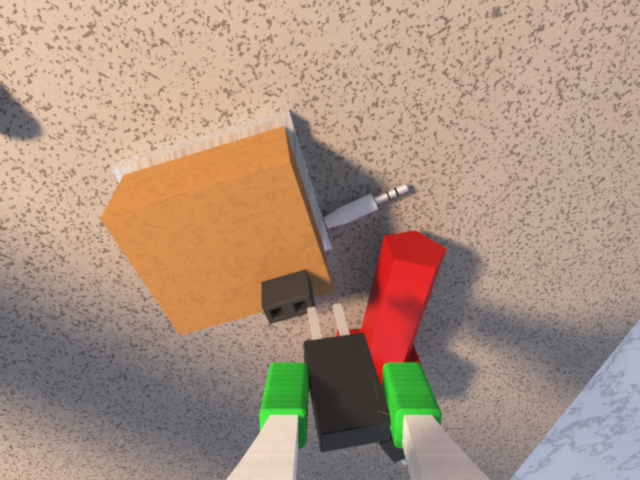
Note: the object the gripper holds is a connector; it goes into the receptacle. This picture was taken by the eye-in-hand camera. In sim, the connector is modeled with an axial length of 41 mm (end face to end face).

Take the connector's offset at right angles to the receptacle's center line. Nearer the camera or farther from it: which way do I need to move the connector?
Farther from it.
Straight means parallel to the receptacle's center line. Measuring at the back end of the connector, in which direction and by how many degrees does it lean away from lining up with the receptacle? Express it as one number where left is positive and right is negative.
-3°
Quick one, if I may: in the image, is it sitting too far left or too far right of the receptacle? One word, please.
right
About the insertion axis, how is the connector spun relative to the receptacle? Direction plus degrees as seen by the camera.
CW 14°
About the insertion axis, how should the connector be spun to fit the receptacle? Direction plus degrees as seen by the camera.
CCW 14°
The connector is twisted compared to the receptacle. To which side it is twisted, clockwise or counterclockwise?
Clockwise
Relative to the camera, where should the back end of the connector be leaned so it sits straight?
Toward the camera
